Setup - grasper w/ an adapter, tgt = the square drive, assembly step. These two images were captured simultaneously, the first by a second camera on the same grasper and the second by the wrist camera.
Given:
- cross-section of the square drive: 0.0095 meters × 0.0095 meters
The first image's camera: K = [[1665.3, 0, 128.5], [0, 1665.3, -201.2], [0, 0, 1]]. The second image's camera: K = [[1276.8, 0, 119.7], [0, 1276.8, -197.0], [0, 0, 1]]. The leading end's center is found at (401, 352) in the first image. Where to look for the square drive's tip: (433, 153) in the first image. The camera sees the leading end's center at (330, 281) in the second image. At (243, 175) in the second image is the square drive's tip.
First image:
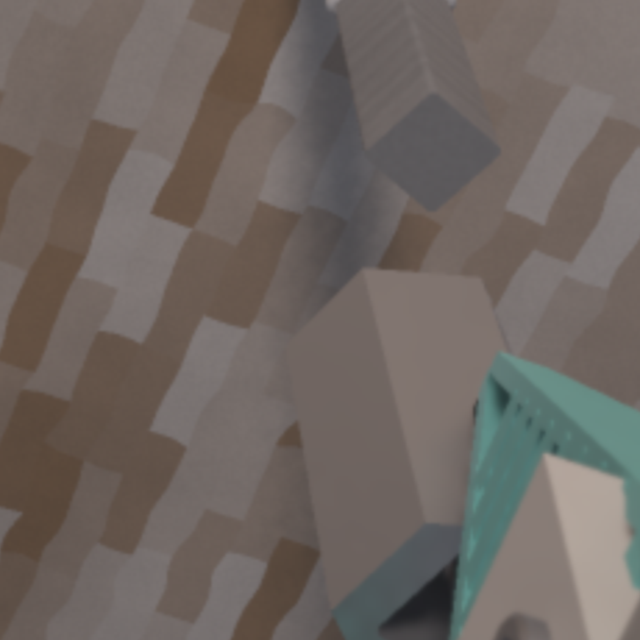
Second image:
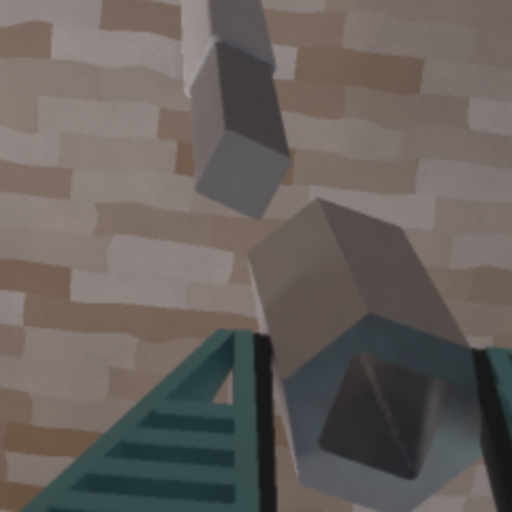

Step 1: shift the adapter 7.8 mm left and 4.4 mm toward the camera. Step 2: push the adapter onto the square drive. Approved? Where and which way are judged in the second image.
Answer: No. Tilt the adapter's back end 4° left and 4° away from the camera, pivoting on its leading end. Twist it 5° clockwise, as seen from its back end. Then make that move, and slide it straight on.

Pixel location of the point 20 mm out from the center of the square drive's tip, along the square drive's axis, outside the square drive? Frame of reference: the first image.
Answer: (467, 278)

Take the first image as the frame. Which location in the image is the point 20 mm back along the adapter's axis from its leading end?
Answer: (451, 542)

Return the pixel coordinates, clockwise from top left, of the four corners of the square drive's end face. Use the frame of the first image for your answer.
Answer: (361, 155), (433, 90), (504, 151), (432, 214)

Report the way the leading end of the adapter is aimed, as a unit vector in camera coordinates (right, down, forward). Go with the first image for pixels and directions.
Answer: [-0.03, -0.40, 0.92]

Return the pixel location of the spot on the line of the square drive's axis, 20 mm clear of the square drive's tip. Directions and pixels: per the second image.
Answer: (254, 256)

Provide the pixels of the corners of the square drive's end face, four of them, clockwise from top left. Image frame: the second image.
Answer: (226, 128), (293, 159), (259, 221), (193, 190)

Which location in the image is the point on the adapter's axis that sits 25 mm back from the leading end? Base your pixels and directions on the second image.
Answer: (380, 406)

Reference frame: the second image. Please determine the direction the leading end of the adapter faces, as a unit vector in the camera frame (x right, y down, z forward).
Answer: [-0.02, -0.09, 1.00]

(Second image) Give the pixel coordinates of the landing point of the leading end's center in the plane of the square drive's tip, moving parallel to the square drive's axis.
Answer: (309, 196)

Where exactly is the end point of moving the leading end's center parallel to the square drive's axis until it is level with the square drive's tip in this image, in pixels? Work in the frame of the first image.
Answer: (374, 219)
